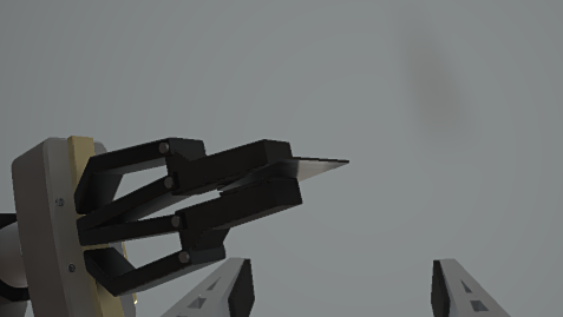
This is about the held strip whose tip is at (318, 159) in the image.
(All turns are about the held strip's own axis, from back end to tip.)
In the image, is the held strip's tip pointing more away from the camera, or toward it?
Toward

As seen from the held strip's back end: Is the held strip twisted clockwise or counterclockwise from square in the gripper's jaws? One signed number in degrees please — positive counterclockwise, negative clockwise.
8

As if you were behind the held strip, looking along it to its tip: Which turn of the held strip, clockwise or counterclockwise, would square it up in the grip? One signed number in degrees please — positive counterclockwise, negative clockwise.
-8
